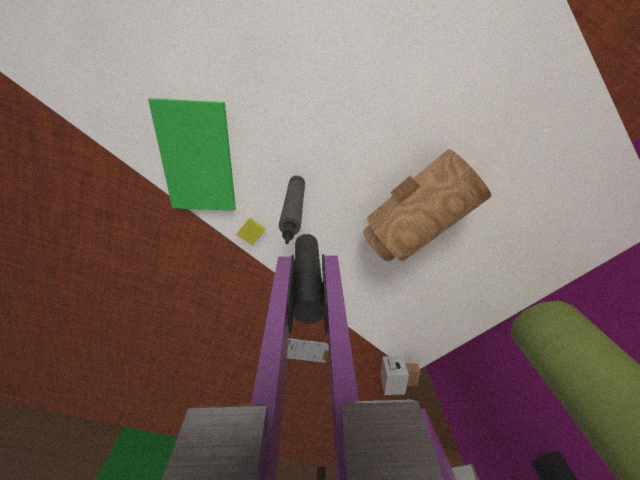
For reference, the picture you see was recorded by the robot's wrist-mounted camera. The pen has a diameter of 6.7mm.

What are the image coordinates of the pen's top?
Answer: (286, 242)

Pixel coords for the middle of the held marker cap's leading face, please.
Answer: (306, 243)

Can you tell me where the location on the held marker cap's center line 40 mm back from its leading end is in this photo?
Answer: (308, 302)

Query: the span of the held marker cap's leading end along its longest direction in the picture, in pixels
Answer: 23 px

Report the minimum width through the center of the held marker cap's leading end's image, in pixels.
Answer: 20 px

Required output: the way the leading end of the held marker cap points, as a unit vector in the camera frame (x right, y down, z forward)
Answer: [-0.06, -0.49, 0.87]

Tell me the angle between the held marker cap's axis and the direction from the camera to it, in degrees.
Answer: 30°

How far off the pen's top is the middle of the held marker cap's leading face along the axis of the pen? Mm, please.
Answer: 2.9 mm

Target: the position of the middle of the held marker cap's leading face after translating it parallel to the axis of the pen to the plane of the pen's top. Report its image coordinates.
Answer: (306, 240)

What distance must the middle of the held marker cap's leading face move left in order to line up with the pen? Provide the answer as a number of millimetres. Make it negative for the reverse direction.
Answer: +9.3

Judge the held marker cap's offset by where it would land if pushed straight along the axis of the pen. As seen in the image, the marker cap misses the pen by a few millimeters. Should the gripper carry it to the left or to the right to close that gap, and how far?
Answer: To the left, 9.3 mm

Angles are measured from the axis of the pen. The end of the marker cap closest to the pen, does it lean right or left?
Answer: It leans left.

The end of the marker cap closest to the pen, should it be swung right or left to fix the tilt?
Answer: It should be swung right.

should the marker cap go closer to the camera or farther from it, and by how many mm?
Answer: farther from the camera, 2.3 mm

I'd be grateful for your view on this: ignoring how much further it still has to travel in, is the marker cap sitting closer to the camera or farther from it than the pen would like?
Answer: closer

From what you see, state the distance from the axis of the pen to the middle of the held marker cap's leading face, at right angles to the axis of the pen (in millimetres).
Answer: 9.5 mm
